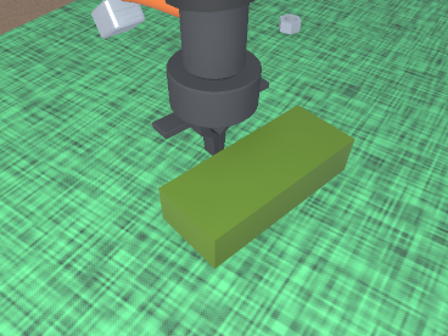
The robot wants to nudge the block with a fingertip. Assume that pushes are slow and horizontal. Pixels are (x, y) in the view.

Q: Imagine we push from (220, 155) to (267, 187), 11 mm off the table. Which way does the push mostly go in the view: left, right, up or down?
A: right

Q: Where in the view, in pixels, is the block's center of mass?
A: (260, 178)

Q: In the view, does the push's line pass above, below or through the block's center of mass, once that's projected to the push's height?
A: Through it

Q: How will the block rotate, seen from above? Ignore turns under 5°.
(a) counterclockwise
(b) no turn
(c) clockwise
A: b
